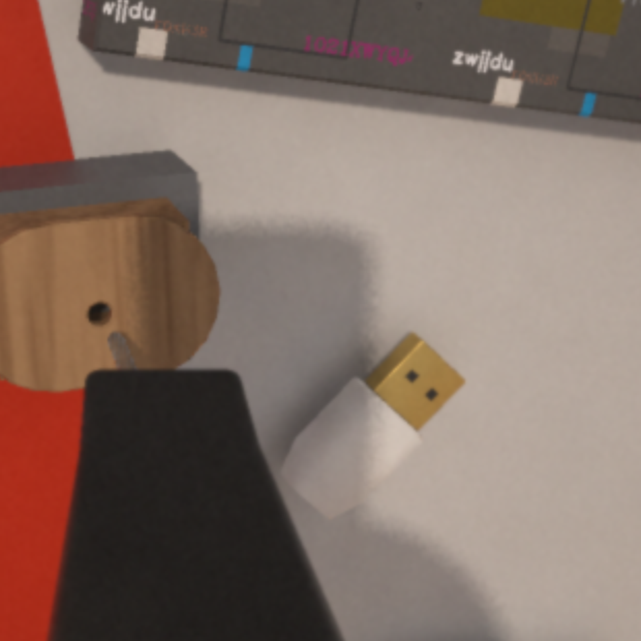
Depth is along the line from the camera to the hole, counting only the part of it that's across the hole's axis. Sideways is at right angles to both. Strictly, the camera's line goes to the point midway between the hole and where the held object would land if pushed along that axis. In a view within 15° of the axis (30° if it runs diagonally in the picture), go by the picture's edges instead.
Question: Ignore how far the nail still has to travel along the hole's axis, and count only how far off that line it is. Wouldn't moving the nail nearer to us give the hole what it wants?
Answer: Yes
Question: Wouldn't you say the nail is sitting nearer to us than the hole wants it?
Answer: No
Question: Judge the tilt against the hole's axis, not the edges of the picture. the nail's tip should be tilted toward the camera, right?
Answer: yes
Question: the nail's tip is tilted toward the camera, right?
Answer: no
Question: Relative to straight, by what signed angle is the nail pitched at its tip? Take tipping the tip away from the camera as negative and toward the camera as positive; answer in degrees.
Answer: -3°
